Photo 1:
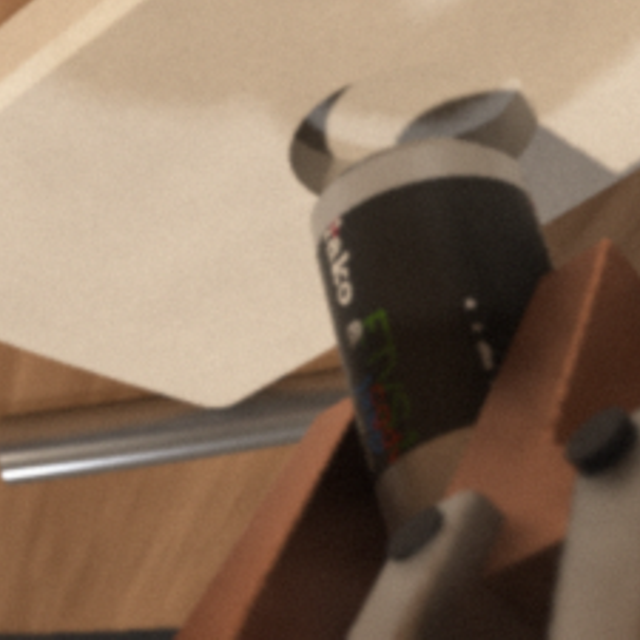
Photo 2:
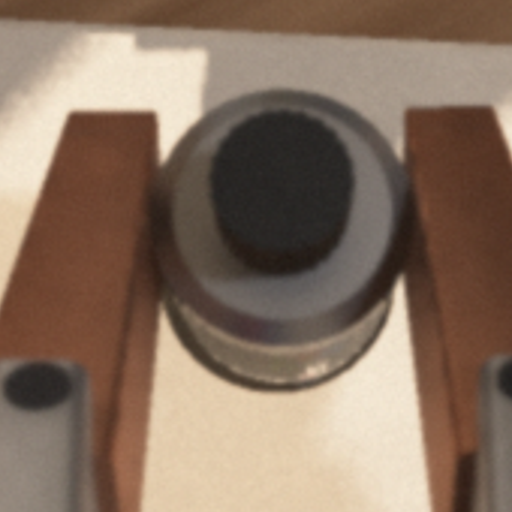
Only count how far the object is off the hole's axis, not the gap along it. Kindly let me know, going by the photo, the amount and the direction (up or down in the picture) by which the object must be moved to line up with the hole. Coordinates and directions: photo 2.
Up, 1.3 mm
